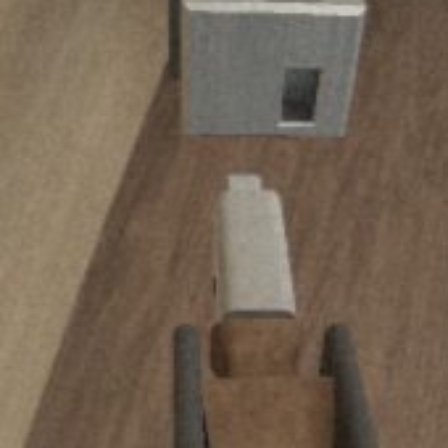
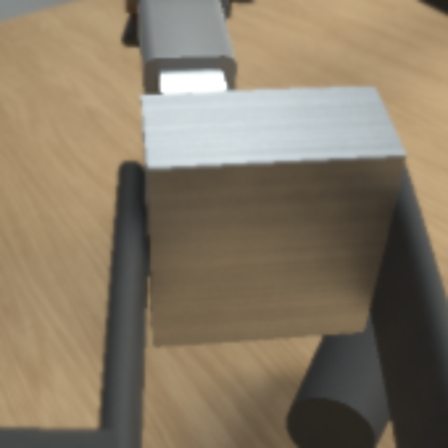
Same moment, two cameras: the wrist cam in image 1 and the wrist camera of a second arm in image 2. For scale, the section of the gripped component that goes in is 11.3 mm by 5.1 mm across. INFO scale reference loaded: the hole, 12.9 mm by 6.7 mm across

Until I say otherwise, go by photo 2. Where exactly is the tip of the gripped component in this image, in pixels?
(194, 103)
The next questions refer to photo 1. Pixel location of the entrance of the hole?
(300, 98)
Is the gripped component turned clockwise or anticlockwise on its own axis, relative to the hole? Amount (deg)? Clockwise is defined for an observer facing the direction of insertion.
1° anticlockwise
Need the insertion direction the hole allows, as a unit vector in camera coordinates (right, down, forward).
[0.00, -0.81, 0.59]
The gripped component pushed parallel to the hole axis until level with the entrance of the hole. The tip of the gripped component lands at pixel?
(231, 99)
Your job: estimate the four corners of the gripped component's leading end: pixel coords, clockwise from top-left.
(228, 175), (258, 175), (254, 222), (226, 222)
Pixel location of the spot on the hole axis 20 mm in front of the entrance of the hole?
(313, 162)
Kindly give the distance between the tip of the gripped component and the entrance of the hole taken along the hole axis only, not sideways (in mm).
29.4
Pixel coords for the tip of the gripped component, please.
(242, 199)
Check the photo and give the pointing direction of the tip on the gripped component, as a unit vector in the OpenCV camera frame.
[0.00, -0.81, 0.59]
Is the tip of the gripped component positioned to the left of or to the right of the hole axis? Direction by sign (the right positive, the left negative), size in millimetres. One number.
-13.1
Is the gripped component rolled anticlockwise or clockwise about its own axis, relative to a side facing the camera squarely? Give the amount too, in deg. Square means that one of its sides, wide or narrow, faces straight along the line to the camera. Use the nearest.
7° clockwise
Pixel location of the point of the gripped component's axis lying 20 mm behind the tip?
(250, 288)
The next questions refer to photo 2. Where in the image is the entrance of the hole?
(219, 148)
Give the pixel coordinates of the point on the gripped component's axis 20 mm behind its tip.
(184, 45)
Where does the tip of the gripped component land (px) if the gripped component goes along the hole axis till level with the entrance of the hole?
(213, 218)
